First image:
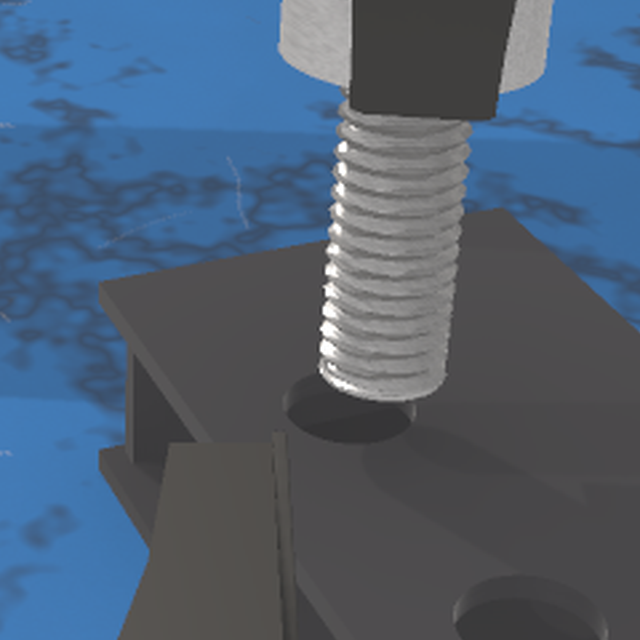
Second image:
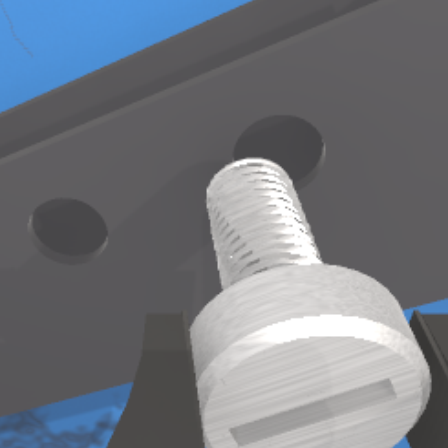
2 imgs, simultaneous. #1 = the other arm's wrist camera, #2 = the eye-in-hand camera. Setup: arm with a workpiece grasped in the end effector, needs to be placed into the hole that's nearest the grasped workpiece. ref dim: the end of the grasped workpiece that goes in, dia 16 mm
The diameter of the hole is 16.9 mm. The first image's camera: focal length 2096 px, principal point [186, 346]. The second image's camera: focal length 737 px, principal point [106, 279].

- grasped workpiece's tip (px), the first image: [381, 374]
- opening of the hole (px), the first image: [349, 406]
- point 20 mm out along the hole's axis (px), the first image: [360, 270]
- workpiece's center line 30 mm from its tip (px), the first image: [402, 144]
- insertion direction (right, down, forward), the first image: [-0.02, 0.84, 0.54]
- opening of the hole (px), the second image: [278, 156]
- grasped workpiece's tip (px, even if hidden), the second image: [248, 194]
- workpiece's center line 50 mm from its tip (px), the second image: [307, 400]
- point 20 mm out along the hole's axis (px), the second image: [285, 214]
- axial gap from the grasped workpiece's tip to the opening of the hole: 9 mm
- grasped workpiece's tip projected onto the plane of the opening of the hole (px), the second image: [247, 170]
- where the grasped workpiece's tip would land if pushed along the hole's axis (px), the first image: [376, 431]

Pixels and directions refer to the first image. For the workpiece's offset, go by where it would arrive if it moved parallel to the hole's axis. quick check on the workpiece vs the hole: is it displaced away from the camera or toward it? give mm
toward the camera, 5 mm

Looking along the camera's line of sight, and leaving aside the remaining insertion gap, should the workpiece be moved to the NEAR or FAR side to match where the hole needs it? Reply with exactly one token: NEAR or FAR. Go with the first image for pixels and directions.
FAR

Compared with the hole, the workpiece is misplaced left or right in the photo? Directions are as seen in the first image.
Right

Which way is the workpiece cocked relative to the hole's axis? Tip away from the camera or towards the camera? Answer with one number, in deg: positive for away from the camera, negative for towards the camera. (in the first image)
-7.1

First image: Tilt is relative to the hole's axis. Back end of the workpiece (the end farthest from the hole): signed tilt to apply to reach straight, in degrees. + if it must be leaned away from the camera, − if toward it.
-7.1°
